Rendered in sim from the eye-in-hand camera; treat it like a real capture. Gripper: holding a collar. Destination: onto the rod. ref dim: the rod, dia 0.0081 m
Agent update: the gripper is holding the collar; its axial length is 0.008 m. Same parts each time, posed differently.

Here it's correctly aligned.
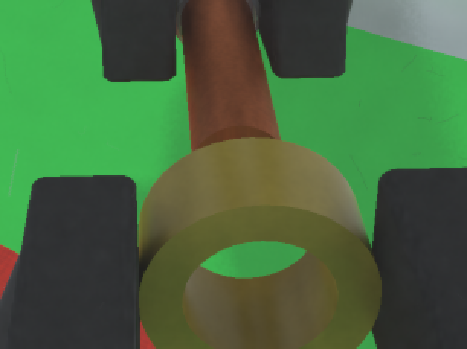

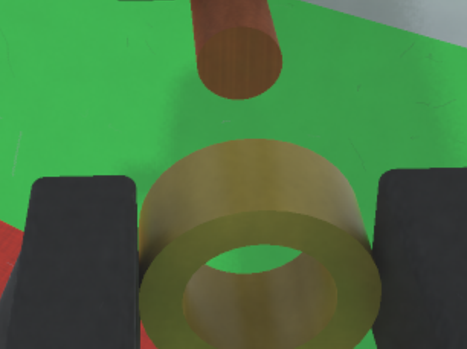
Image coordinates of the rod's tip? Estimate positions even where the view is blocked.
(239, 63)

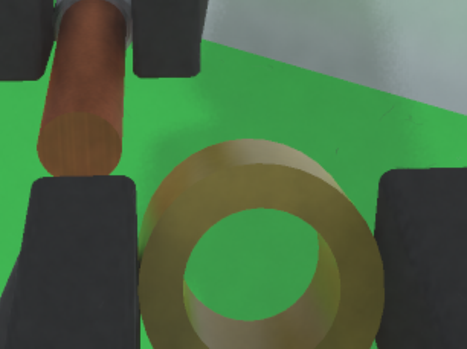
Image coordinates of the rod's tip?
(79, 148)

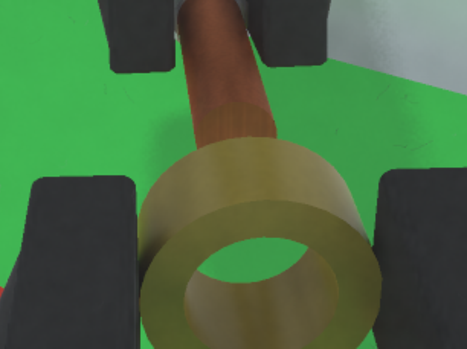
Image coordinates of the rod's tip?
(236, 137)
